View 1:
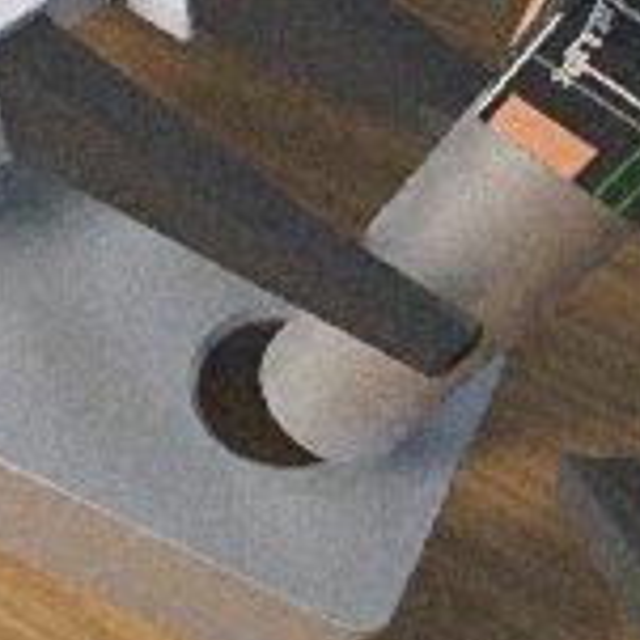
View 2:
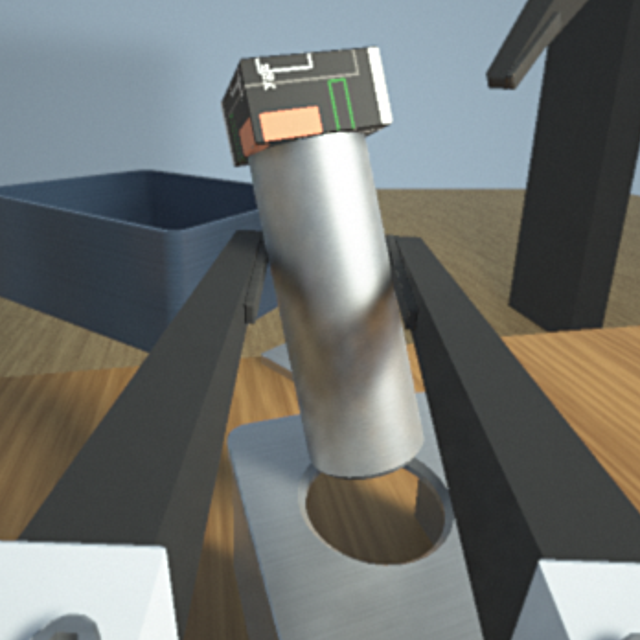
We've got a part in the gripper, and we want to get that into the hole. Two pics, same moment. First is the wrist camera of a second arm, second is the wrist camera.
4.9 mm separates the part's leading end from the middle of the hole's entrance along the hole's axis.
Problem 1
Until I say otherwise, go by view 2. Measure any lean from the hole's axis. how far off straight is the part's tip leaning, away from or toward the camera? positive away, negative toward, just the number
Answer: -10°
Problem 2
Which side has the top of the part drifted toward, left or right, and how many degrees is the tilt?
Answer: Left, 15°
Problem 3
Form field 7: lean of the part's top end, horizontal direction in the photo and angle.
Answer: Left, 15°
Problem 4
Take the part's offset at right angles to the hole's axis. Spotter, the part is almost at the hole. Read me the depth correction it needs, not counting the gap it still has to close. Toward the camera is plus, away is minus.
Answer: +8 mm
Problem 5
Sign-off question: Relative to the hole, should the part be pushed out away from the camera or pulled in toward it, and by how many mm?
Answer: In toward the camera, 8 mm
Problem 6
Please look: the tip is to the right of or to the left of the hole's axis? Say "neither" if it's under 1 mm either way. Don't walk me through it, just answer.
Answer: left
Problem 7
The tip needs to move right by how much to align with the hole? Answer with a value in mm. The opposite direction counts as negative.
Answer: 3
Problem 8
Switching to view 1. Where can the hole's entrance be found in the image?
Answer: (284, 385)
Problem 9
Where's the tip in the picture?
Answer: (328, 398)
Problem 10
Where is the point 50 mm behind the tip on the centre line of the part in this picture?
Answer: (490, 232)
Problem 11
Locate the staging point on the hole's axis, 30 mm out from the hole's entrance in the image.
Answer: (310, 289)
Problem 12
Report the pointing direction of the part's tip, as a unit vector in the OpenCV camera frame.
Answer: [-0.34, 0.46, 0.82]
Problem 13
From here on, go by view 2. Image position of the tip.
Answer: (367, 451)
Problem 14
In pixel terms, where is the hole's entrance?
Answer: (374, 495)
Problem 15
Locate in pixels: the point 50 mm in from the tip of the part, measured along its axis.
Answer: (327, 252)
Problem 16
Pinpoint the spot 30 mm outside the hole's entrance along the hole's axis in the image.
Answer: (384, 380)
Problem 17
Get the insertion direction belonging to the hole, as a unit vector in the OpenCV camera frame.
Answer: [-0.04, 0.97, 0.26]
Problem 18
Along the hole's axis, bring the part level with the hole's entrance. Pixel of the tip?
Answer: (365, 468)
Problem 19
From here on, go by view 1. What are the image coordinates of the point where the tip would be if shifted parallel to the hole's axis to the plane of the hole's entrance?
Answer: (323, 412)
